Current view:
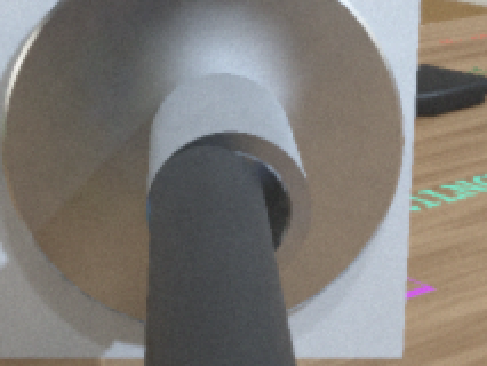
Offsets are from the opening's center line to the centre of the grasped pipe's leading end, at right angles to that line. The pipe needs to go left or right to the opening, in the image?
Right
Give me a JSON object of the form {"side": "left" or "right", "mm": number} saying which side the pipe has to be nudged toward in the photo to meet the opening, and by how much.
{"side": "right", "mm": 3.0}
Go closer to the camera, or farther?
Farther.
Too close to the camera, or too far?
Too close.
